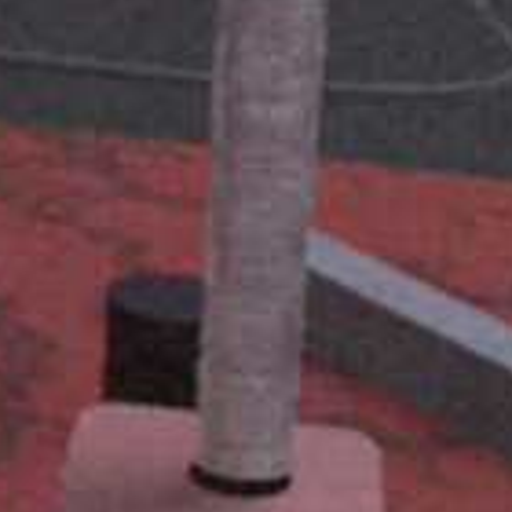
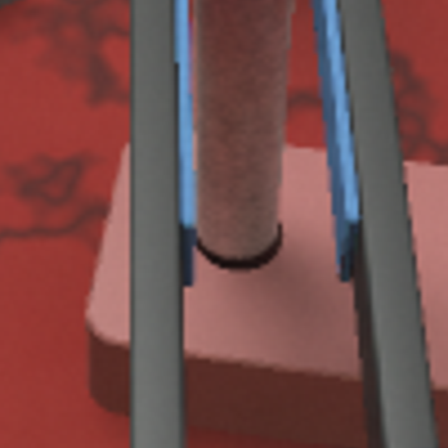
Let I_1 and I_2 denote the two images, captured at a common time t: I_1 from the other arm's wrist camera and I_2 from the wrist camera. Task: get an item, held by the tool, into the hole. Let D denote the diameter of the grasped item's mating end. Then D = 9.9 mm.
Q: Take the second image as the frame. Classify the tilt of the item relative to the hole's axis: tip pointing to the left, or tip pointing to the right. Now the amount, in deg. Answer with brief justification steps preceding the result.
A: Tip at (236, 224)
30 mm back along its center line: (242, 64)
If it were straight, that would be at (253, 62)
The difference has a component of 10.9 px to the left
At about 9.42 px/mm, that's 10.9 / 9.42 = 1.2 mm
Its upper end leans asin(1.2 / 30) = 2° that way, so its tip points to the right
Answer: 2° right
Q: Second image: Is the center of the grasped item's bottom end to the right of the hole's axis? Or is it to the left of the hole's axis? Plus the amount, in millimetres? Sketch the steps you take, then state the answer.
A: Tip at (236, 224), hole at (238, 234)
Gap along the axis ≈ 1.6 mm
Pushed straight in, it lands at (236, 231)
Its miss has a component of 2.4 px to the left
Scale that way ≈ 8.29 px/mm
Offset = 2.4 / 8.29 = 0.3 mm
Answer: 0.3 mm left
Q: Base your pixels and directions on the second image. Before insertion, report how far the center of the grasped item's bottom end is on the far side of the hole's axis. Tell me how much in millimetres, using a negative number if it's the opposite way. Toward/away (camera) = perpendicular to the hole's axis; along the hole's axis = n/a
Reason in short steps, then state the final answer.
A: The second image: tip at (236, 224), hole at (238, 234)
The first image: tip at (243, 461), hole at (240, 476)
Let g be the gap along the axis, d the offset away from the second image's camera, and s the offset to the right in the second image
s ≈ -0.3 mm
In the second image it looks 1.1 mm out along the axis: 0.57 g + 0.82 d = 1.1
In the first image it looks 1.6 mm out along the axis: 0.91 g + 0.02 d - 0.41 s = 1.6
Solving: g = 1.6 mm, d = 0.2 mm
Answer: 0.2
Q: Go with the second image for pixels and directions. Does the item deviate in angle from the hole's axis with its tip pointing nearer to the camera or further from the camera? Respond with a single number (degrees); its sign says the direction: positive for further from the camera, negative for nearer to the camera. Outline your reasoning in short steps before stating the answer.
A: Tip at (236, 224)
30 mm back along its center line: (242, 64)
If it were straight, that would be at (253, 62)
The difference has a component of 2.8 px nearer to the camera
At about 7.12 px/mm, that's 2.8 / 7.12 = 0.4 mm
Its upper end leans asin(0.4 / 30) = 1° that way, so its tip points further from the camera
Answer: 1
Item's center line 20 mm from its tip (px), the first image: (255, 269)
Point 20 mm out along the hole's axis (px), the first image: (254, 288)
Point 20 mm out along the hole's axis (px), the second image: (249, 132)
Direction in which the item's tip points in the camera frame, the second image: [0.02, 0.74, 0.67]
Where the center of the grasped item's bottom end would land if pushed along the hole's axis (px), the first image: (242, 475)
